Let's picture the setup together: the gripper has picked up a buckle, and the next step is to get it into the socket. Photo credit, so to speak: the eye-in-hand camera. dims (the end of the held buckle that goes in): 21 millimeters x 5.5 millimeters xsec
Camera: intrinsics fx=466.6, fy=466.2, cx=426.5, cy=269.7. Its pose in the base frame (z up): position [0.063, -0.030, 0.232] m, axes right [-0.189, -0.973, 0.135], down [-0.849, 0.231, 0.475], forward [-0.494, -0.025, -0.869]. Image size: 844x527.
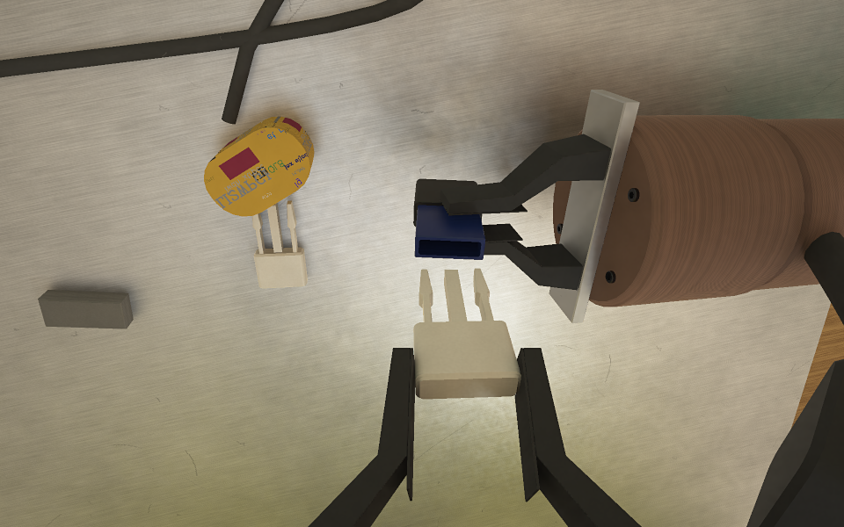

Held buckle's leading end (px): (450, 275)
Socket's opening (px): (449, 248)
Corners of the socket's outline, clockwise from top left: (418, 239), (481, 242), (479, 257), (418, 254)
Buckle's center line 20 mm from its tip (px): (457, 315)
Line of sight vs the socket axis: 27.7°
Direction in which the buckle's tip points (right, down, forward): [-0.05, -0.56, 0.83]
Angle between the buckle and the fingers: 21.9°
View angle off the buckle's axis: 34.9°
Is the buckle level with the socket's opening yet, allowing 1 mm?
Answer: No
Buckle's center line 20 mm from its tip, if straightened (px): (452, 312)
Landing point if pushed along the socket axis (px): (449, 252)
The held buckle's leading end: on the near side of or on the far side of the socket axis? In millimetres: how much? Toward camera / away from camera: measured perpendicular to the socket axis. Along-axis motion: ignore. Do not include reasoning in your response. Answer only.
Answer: 2 mm to the far side
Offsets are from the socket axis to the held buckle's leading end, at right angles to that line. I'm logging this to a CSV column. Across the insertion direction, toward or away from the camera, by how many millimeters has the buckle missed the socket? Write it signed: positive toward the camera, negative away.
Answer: -2
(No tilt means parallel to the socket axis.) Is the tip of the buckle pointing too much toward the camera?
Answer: Yes
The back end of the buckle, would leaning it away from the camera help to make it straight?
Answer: No
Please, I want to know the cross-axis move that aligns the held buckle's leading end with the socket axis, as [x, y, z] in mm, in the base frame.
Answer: [1.7, -0.4, 0.1]
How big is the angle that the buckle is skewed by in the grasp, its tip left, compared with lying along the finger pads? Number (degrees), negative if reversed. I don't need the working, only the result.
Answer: 3.5
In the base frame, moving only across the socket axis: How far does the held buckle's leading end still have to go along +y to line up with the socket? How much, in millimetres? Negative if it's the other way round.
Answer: 0
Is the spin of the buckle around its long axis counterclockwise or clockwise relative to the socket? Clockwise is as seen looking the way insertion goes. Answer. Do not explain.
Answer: Counterclockwise
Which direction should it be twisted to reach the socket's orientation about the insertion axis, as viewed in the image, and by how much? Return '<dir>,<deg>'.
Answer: clockwise,1.9
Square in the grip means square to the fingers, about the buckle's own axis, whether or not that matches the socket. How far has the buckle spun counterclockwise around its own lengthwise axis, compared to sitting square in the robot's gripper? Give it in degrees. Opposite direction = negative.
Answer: -1.1
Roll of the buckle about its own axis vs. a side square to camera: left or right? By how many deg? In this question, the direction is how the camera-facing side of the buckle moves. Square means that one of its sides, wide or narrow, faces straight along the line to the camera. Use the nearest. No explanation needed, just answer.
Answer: 9.5° right
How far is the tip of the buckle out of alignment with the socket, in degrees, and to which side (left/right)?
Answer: 3.3 degrees, left
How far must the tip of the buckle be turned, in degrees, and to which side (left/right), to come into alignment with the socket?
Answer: 3.3 degrees, right
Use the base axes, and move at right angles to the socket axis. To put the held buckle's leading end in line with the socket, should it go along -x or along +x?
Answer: +x
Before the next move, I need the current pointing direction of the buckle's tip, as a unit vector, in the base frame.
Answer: [0.07, -0.10, -0.99]
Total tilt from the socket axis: 4.9°
